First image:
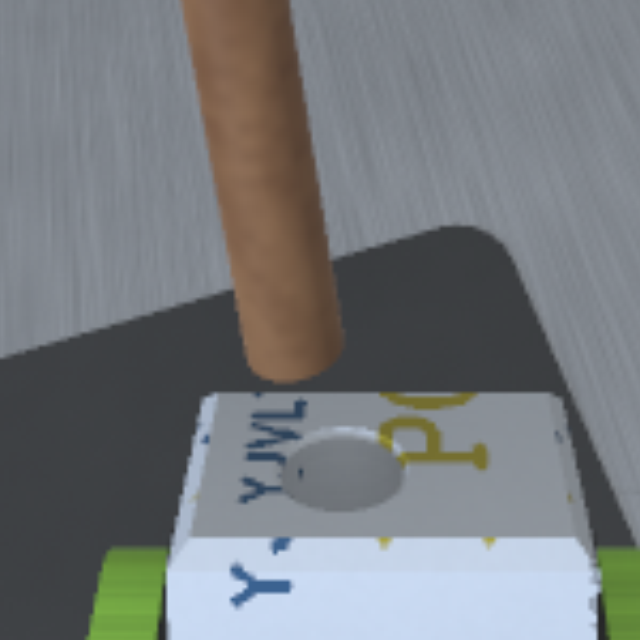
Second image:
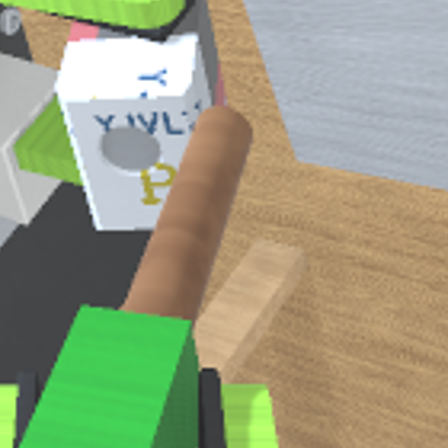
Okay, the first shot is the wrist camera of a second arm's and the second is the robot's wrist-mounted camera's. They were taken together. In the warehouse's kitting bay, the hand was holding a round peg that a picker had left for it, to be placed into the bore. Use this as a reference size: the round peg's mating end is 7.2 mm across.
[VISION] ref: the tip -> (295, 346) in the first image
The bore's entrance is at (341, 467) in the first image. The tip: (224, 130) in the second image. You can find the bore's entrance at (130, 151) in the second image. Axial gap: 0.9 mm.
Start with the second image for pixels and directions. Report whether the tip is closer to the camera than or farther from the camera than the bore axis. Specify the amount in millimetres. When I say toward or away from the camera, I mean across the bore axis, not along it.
closer, 7.0 mm
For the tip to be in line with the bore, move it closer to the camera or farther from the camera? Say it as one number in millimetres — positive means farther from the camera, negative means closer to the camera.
7.0
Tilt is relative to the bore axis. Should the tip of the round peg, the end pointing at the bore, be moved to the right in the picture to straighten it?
No
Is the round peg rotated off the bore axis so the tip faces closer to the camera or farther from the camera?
farther
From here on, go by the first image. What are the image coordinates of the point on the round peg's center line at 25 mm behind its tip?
(242, 43)
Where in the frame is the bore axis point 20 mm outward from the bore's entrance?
(340, 173)
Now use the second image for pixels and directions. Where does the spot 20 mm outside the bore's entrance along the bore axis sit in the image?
(107, 284)
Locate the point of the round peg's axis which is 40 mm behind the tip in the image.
(126, 407)
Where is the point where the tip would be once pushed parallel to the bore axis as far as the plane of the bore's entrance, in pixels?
(225, 125)
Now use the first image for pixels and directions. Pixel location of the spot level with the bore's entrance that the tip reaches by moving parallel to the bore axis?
(295, 357)
